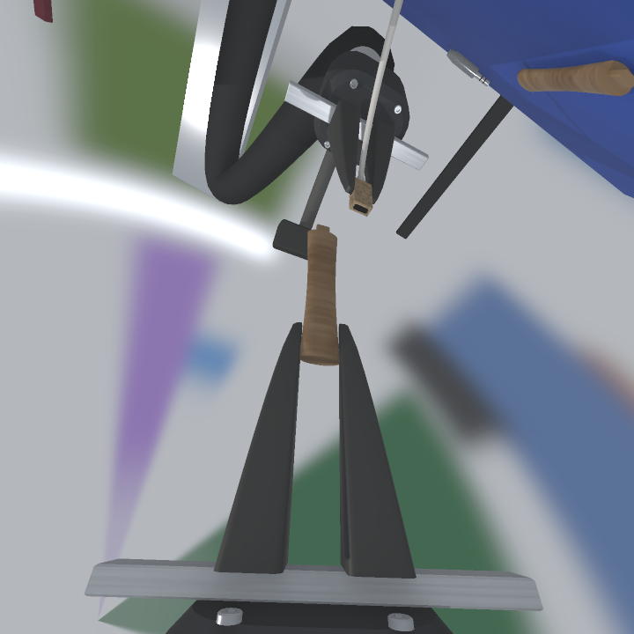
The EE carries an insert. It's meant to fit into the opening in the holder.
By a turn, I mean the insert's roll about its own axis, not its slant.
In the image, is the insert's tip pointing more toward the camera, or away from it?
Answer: Away
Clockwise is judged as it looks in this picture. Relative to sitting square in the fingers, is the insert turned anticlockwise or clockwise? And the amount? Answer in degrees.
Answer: Clockwise, 16°
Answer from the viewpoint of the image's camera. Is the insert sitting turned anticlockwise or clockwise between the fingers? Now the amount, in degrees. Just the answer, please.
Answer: Clockwise, 16°
